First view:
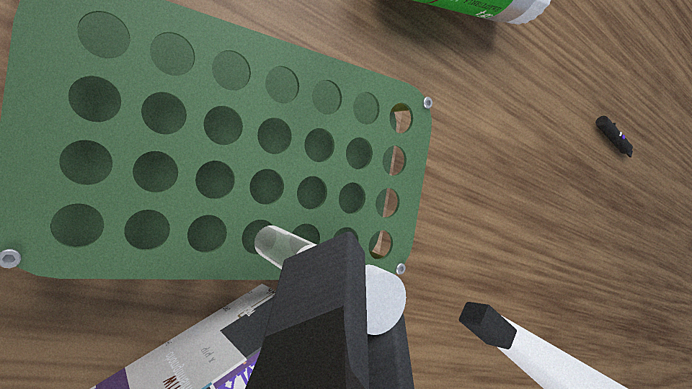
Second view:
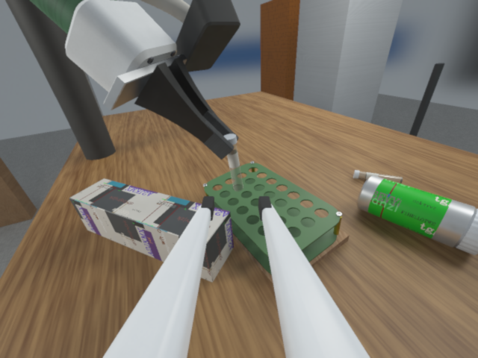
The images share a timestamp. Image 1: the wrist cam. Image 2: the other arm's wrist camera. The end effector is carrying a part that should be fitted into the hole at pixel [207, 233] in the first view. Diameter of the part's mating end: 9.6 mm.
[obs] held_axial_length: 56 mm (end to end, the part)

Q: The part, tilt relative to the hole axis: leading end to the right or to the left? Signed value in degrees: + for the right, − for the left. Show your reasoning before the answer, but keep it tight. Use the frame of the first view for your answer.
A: Leading end at (269,240)
50 mm back along its center line: (363,294)
If it were straight, that would be at (363,294)
The difference has a component of 0.0 px to the left
At about 4.43 px/mm, that's 0.0 / 4.43 = 0.0 mm
Its back end leans asin(0.0 / 50) = 0° that way
So: 0
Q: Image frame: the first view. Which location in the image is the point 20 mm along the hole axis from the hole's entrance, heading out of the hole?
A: (224,247)
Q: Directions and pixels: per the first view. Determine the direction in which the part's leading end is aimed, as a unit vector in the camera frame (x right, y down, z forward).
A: [-0.52, -0.11, 0.85]
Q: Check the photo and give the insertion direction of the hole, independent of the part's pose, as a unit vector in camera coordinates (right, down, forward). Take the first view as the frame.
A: [-0.52, -0.11, 0.85]
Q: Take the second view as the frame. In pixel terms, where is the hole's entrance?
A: (233,201)
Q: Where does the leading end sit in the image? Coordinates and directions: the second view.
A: (238,188)
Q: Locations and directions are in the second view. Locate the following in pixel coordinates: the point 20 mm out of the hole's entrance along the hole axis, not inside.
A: (230,186)
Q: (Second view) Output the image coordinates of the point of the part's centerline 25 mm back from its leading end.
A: (234,167)
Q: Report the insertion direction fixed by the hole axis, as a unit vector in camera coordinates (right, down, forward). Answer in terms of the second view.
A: [0.15, 0.81, 0.57]
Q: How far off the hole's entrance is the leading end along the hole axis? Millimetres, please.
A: 22.6 mm
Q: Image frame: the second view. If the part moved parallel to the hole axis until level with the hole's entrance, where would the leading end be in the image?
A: (241,205)
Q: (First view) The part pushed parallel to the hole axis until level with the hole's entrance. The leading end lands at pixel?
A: (244,227)
